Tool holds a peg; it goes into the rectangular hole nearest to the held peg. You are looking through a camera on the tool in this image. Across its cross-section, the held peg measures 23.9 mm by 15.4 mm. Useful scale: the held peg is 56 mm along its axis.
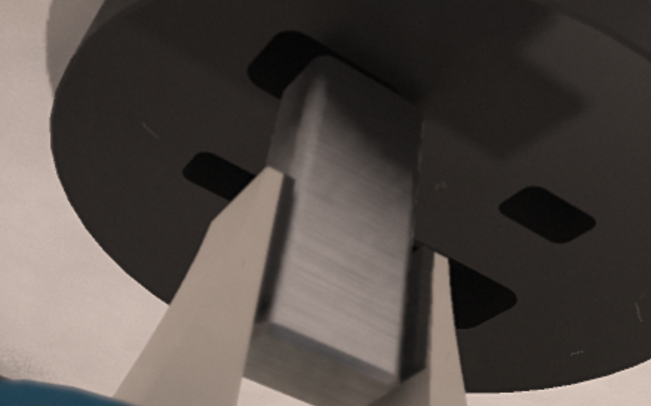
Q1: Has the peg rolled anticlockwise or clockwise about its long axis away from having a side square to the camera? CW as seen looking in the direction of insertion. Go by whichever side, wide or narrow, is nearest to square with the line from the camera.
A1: clockwise
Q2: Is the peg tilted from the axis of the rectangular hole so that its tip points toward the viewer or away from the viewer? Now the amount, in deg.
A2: away, 4°
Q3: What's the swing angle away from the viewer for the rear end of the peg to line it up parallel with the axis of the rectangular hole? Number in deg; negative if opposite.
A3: 4
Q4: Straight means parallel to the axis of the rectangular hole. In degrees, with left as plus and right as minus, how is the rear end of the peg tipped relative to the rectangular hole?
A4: -3°
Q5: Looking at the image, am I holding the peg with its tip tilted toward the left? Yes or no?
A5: Yes
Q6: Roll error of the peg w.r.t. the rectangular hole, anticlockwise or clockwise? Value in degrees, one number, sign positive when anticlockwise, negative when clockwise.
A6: -1
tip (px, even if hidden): (354, 101)
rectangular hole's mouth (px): (324, 86)
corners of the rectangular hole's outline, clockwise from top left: (286, 22), (411, 97), (357, 143), (238, 76)
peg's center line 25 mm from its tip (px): (336, 207)
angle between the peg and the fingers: 0°
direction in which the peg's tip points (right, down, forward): [0.07, -0.71, 0.71]
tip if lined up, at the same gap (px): (321, 97)
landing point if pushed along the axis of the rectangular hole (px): (357, 91)
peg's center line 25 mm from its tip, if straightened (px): (326, 211)
